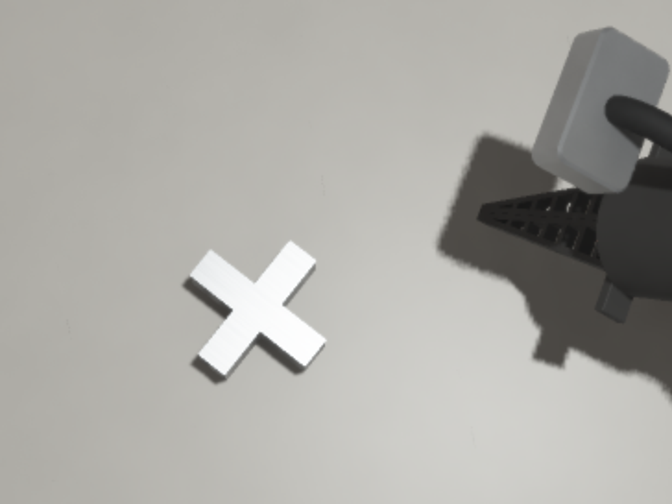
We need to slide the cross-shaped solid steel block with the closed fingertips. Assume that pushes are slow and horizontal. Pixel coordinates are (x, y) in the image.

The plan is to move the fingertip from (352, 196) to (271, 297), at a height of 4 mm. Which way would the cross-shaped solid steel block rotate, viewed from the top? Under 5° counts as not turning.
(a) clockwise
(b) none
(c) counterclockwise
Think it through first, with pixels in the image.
In the image, it goes mostly down.
The center of mass is at (258, 311).
The push's line passes through the center of mass.
Pushing down, through the center of mass, slides it with almost no turn.
Answer: b
